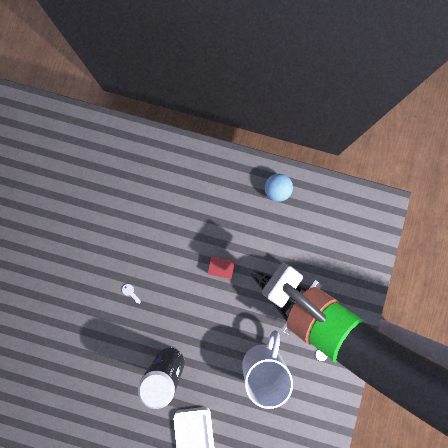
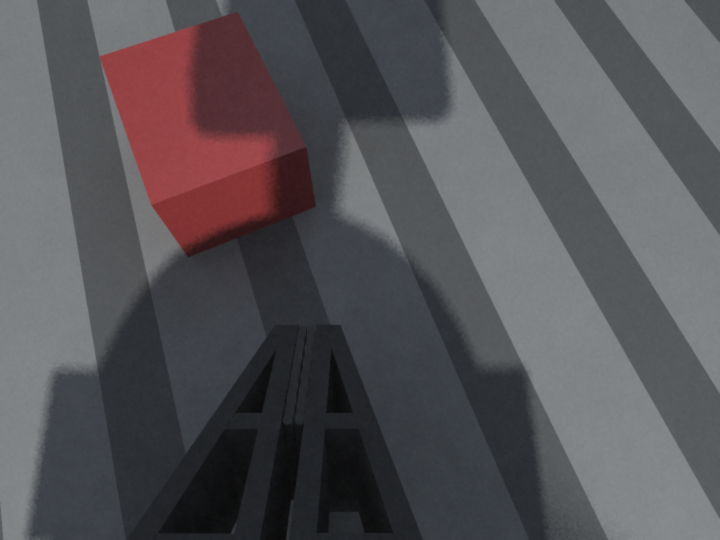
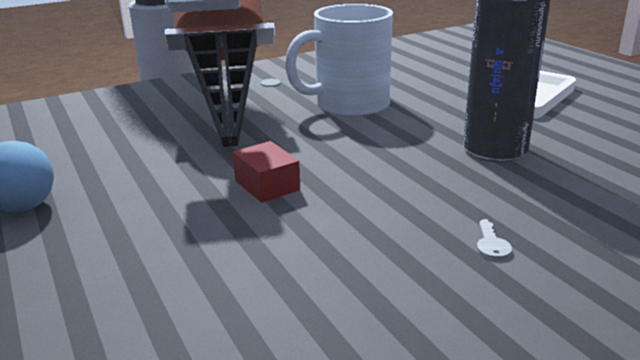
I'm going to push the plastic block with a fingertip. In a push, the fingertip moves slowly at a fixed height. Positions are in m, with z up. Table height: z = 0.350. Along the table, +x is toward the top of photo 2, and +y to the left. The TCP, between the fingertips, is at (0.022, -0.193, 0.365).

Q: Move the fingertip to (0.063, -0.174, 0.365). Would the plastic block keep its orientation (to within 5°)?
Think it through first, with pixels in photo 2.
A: The push goes from (310, 361) to (234, 185).
In photo 2, it goes mostly up.
The center of mass is at (212, 135). Projected to the push's height, it's at (210, 129).
The push's line passes through the center of mass.
Pushing up, through the center of mass, slides it with almost no turn.
Answer: Yes.

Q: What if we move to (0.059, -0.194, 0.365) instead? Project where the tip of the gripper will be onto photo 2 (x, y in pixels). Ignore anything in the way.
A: (322, 196)
